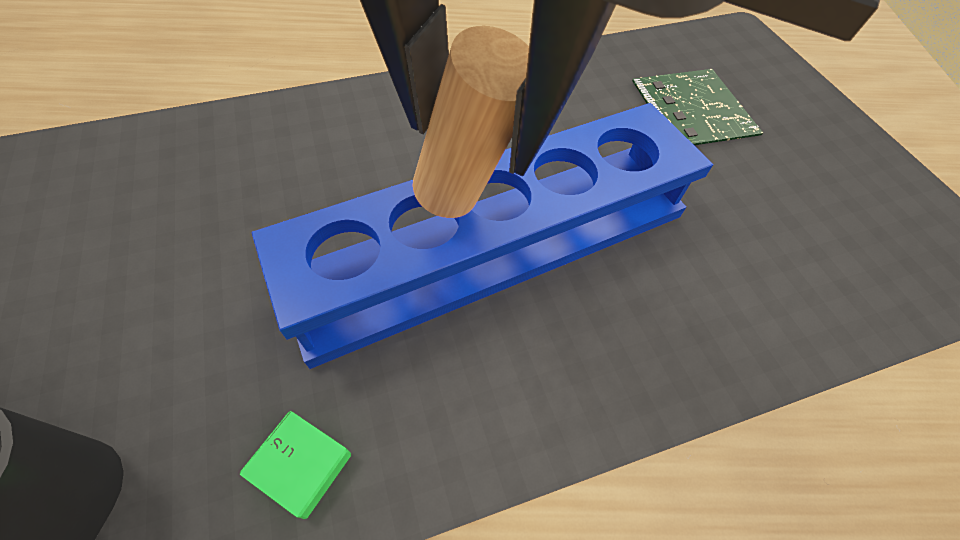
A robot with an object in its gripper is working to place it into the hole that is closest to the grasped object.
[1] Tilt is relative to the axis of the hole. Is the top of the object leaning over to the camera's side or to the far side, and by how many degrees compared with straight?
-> To the camera's side, 10.4 degrees.
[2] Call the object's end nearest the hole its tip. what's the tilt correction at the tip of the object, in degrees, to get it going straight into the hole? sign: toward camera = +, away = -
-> +10.4°
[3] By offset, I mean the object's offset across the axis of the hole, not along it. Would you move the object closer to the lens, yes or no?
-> Yes
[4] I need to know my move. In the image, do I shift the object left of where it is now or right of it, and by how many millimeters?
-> Left of it, 9.0 mm
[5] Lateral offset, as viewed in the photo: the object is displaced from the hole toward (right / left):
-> Right
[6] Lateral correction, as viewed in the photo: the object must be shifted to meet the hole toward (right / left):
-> Left
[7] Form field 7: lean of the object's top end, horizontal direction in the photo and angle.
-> Right, 13.6°
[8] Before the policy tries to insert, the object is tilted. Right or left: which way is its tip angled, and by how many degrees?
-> Left, 13.6 degrees
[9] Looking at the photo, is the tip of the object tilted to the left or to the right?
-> To the left.
